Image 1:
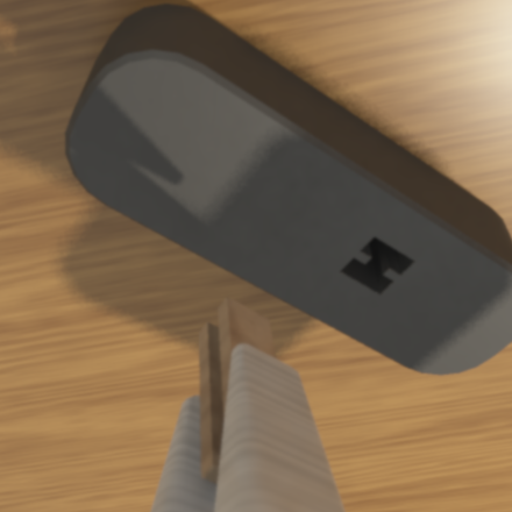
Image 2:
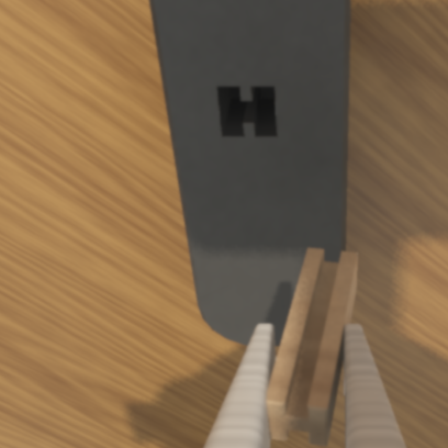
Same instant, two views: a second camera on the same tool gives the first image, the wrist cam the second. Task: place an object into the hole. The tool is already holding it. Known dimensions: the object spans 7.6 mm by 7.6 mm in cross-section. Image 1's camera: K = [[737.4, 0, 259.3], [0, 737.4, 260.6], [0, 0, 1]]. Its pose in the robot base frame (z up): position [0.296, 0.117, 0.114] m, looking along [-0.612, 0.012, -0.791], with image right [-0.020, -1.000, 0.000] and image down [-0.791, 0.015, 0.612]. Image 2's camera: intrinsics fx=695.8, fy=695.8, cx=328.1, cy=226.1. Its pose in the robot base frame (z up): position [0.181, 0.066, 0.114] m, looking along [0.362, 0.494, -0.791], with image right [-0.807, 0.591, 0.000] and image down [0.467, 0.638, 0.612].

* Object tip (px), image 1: (234, 325)
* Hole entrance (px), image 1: (377, 266)
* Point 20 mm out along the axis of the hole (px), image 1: (395, 353)
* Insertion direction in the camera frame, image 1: [0.00, -0.61, 0.79]
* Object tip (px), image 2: (332, 267)
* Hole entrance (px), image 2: (247, 112)
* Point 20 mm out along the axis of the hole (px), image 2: (233, 186)
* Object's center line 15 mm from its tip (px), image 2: (316, 340)
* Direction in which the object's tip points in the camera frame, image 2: [0.16, -0.61, 0.77]
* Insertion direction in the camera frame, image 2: [0.00, -0.61, 0.79]
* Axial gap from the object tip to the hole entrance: 14.3 mm
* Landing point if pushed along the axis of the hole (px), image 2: (332, 212)
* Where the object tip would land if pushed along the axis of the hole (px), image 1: (236, 265)
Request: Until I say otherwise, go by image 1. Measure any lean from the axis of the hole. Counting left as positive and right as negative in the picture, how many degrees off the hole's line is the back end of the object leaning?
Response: -5°
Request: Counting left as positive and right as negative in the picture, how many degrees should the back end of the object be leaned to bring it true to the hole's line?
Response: 5°
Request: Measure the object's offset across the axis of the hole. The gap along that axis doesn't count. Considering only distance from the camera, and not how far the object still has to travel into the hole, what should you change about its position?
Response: Move it farther from the camera
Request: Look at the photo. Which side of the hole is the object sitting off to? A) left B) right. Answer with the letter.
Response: A
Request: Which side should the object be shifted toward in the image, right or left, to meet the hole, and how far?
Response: Right, 22.9 mm
